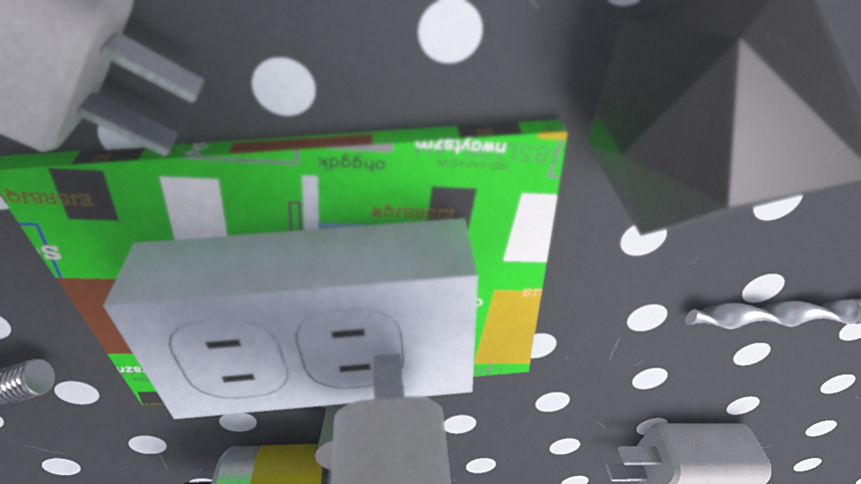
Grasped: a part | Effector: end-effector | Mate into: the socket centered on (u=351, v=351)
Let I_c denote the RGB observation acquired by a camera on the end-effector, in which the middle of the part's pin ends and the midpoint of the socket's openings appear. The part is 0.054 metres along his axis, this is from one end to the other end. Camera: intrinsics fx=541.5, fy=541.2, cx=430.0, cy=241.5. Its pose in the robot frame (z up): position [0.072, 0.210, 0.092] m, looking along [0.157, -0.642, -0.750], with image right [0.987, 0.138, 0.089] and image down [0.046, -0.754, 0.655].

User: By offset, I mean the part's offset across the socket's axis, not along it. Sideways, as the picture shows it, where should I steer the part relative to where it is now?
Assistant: Further left
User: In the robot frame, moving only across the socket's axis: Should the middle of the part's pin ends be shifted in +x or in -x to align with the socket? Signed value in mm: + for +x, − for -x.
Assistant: -9.3
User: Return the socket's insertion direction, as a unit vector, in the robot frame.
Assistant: [0.00, 0.00, -1.00]
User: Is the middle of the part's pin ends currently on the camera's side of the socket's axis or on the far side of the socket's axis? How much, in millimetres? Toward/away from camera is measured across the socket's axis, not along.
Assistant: far side, 8.1 mm
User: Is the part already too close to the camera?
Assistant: No
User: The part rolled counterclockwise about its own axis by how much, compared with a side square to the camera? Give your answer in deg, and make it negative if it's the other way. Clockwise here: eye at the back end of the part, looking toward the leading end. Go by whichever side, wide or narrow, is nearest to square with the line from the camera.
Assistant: 3.1
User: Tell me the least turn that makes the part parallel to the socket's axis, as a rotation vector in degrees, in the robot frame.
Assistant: [0, 0, 0]
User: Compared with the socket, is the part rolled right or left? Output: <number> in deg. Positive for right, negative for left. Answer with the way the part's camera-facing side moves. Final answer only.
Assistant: 0.0
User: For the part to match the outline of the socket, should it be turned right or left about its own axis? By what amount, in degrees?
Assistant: 0.0 degrees
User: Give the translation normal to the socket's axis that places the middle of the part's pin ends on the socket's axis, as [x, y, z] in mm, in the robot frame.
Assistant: [-9.3, 7.4, 0.0]
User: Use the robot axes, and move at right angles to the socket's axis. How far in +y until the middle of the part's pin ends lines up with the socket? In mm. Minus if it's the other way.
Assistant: 7.4
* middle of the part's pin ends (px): (389, 371)
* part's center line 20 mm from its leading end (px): (392, 450)
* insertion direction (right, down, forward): [-0.09, -0.66, 0.75]
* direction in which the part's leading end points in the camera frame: [-0.08, -0.66, 0.75]
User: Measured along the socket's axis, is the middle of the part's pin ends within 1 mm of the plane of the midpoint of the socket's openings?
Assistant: yes
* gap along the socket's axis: 0.2 mm
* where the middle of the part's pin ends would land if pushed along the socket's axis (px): (389, 371)
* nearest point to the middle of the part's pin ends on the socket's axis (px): (351, 352)
